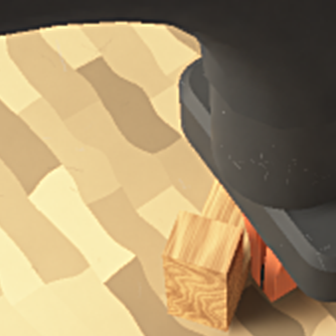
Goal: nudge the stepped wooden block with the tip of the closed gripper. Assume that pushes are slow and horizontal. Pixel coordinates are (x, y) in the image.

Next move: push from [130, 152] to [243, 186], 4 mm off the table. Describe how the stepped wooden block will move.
It slides, and turns clockwise by about 25° (seen from above).
